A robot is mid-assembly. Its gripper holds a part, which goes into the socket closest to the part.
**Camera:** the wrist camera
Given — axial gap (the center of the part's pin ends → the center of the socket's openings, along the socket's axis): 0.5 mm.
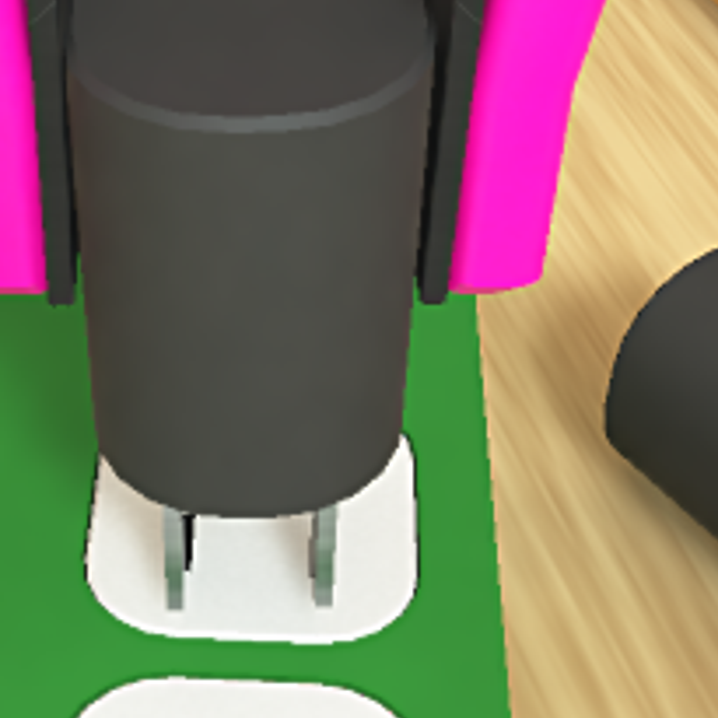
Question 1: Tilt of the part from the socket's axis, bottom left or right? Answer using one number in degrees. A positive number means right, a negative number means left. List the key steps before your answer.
Bottom at (247, 541)
50 mm back along its center line: (247, 56)
If it were straight, that would be at (261, 47)
The difference has a component of 13.6 px left
At about 14.36 px/mm, that's 13.6 / 14.36 = 0.9 mm
Its upper end leans asin(0.9 / 50) = 1° that way, so its bottom points right
Answer: 1

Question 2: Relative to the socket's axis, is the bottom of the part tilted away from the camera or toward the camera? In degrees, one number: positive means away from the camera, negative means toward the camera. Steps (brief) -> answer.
Bottom at (247, 541)
50 mm back along its center line: (247, 56)
If it were straight, that would be at (261, 47)
The difference has a component of 9.2 px toward the camera
At about 7.62 px/mm, that's 9.2 / 7.62 = 1.2 mm
Its upper end leans asin(1.2 / 50) = 1° that way, so its bottom points away from the camera
Answer: 1

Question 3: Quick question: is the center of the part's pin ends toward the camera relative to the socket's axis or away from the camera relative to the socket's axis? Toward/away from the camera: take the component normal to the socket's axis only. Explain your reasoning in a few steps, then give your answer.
Bottom at (247, 541), socket at (253, 505)
Gap along the axis ≈ 0.5 mm
Pushed straight in, it lands at (246, 544)
Its miss has a component of 40.1 px toward the camera
Scale that way ≈ 7.93 px/mm
Offset = 40.1 / 7.93 = 5.1 mm
Answer: toward
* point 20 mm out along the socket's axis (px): (259, 336)
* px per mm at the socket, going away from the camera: 7.8
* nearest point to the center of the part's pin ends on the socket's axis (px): (253, 501)
